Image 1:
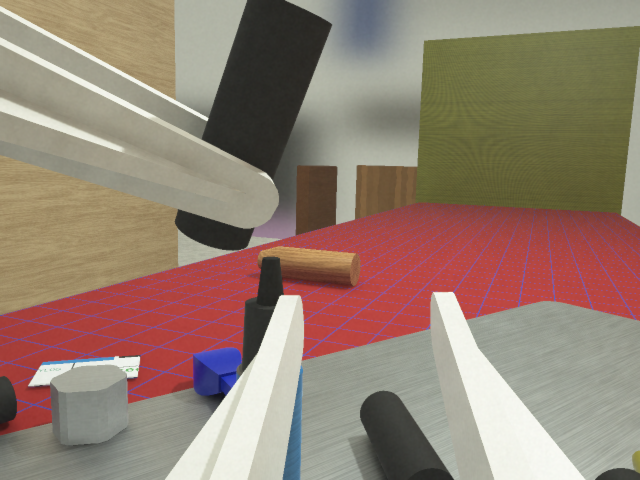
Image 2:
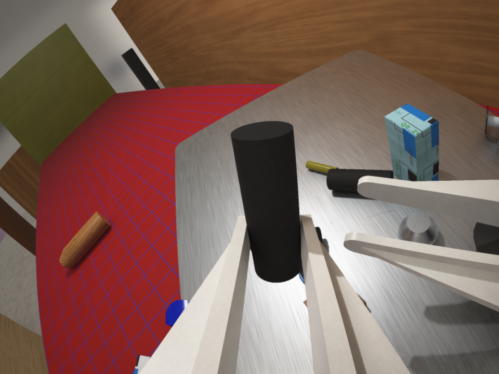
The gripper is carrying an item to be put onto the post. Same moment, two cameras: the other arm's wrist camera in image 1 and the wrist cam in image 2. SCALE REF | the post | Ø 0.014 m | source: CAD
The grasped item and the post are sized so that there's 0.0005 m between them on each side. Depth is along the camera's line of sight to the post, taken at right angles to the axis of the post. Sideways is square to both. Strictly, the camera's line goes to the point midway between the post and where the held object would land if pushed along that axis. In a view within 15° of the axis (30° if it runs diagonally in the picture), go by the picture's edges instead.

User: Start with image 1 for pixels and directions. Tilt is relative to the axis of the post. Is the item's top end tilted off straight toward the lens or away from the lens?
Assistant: Toward the lens, 13 degrees.

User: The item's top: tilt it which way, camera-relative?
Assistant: Away from the camera.

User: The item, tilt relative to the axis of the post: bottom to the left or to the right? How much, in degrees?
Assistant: 19° left

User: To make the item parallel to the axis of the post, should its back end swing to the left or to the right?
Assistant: Left

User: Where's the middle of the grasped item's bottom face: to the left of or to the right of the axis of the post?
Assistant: Left

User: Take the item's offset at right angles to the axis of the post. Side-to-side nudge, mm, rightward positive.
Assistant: 14.3 mm

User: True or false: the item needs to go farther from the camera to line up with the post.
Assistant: False
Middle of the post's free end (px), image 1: (271, 258)
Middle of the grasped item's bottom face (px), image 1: (212, 232)
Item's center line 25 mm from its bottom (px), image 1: (246, 137)
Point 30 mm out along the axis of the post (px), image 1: (272, 132)
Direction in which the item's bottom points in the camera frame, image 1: [-0.38, 0.88, 0.30]
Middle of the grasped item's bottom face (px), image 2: (278, 265)
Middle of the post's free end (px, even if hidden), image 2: (296, 241)
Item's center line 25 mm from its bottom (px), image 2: (272, 213)
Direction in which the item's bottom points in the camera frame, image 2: [0.14, 0.88, 0.46]
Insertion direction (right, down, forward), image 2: [0.43, 0.66, 0.62]
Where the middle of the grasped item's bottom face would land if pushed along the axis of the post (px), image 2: (283, 272)
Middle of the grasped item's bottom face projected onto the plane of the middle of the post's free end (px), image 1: (212, 255)
